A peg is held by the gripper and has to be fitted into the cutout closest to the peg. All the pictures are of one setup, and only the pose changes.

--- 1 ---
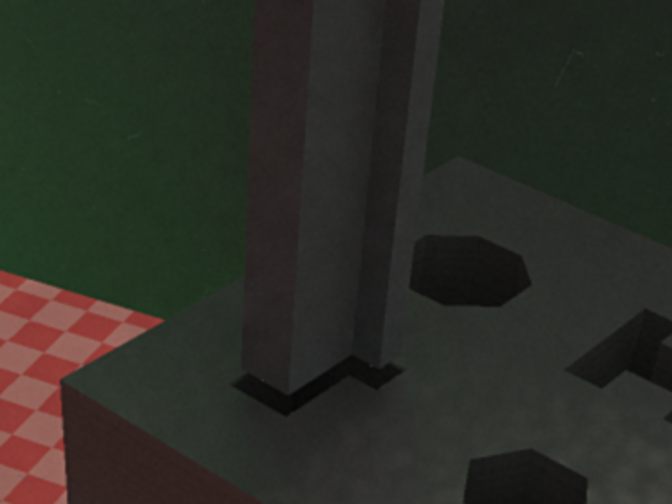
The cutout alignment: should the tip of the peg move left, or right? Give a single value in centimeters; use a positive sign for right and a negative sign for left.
-0.02

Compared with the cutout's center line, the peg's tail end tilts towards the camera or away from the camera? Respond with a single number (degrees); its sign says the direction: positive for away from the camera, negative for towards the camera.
-0.1
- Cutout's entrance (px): (305, 369)

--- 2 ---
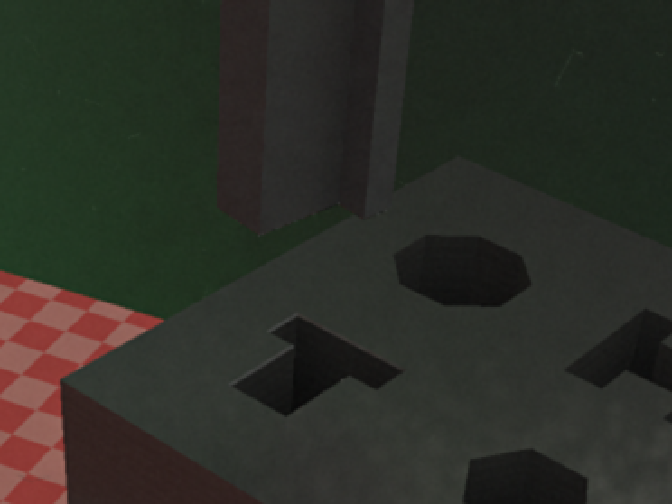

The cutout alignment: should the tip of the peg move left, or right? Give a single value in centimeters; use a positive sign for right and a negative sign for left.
0.28

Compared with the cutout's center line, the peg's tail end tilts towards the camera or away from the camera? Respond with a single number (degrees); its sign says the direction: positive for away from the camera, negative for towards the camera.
0.0
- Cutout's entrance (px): (305, 369)

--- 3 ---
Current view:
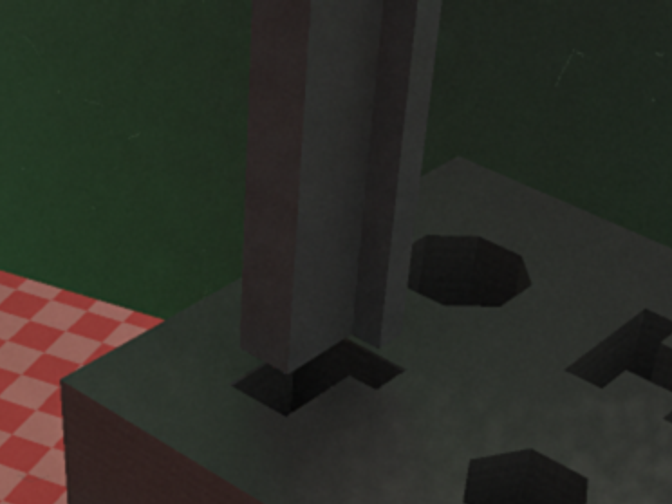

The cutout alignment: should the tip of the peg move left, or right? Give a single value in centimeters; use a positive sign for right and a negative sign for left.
0.00

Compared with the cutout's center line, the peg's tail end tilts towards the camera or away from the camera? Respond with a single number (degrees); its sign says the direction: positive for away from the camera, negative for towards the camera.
0.0
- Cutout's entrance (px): (305, 369)

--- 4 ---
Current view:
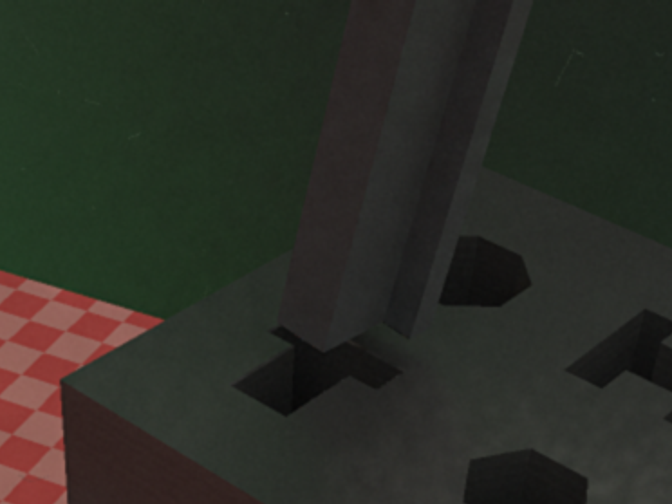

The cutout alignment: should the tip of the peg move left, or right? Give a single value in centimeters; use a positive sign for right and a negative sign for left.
-0.37

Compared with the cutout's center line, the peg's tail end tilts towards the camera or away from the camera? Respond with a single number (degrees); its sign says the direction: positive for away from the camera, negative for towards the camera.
0.6
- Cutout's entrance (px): (305, 369)

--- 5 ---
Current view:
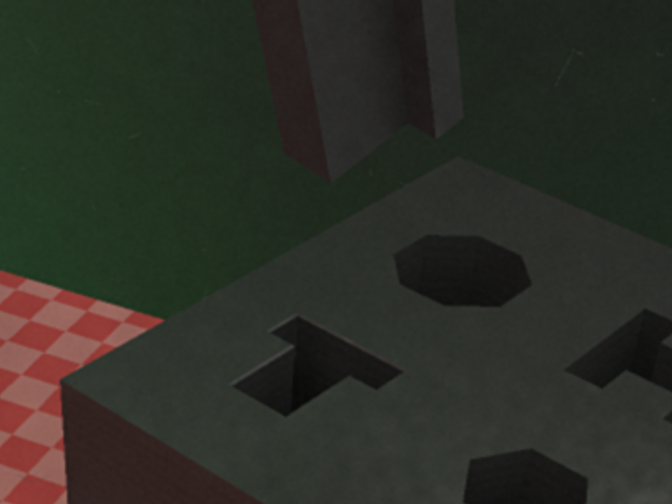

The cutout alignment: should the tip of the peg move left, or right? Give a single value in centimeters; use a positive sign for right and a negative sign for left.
-0.41

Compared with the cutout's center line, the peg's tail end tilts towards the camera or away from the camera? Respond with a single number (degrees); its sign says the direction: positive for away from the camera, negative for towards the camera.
-15.1
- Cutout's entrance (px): (305, 369)

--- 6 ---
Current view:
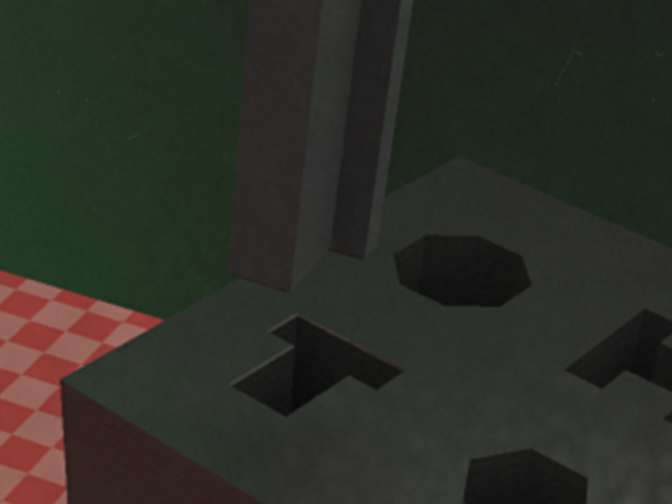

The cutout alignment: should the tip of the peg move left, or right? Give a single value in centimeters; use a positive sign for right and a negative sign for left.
0.30

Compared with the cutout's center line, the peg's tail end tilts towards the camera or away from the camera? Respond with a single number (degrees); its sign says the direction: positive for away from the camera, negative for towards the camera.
3.7
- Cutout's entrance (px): (305, 369)
